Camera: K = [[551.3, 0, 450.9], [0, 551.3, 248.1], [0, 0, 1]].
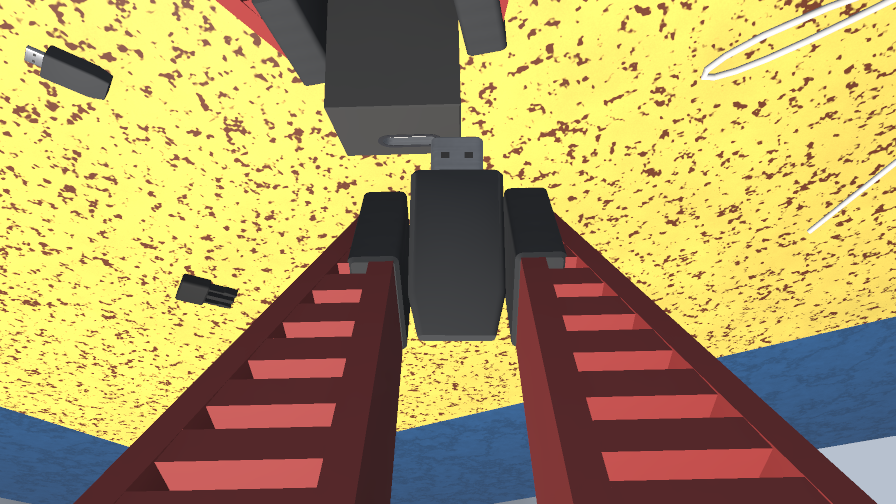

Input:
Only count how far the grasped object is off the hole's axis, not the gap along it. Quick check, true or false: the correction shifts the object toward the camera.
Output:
False
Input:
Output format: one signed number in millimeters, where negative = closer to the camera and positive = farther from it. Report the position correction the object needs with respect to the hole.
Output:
0.8
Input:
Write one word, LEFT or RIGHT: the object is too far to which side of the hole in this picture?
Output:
RIGHT
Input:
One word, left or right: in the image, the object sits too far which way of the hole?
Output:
right
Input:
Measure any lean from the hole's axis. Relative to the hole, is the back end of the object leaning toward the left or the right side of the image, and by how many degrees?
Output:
Toward the left side, 2 degrees
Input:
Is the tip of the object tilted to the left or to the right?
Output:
The tip is tilted to the right.
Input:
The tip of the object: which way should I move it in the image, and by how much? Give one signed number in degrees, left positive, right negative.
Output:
2°
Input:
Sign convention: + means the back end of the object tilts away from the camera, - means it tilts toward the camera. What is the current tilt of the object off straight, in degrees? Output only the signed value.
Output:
-2
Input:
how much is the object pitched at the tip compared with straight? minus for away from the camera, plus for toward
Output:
-2°
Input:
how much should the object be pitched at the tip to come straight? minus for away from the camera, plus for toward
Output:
+2°
